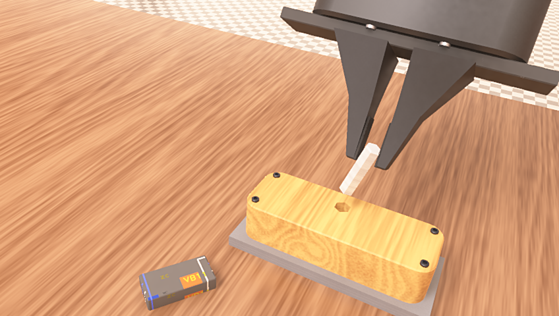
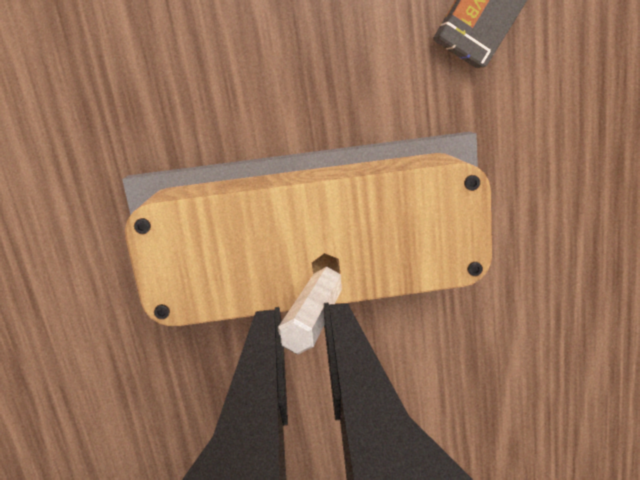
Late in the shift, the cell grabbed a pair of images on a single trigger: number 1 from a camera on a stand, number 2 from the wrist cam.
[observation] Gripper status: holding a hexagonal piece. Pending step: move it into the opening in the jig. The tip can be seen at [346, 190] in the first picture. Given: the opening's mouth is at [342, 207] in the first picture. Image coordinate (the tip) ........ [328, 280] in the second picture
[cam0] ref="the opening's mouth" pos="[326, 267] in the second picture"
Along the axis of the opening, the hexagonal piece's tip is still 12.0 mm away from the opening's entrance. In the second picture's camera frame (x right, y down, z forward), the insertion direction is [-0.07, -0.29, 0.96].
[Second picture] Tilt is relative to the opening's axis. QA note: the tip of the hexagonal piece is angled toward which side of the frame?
Right
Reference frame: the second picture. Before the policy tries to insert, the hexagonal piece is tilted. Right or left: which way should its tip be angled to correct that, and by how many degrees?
Left, 17 degrees
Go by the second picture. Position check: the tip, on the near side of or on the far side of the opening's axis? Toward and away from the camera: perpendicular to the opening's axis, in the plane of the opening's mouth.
Near side
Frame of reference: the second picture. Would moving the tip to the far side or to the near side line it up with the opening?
Far side
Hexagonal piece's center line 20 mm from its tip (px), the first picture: [363, 163]
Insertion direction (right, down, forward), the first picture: [-0.07, 0.82, 0.56]
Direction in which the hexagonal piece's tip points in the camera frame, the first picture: [-0.33, 0.69, 0.64]
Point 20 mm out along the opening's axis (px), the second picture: [332, 295]
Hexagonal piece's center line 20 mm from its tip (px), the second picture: [308, 314]
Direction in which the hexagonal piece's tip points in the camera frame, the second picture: [0.23, -0.30, 0.92]
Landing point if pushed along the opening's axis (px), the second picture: [324, 265]
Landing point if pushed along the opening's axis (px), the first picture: [342, 208]
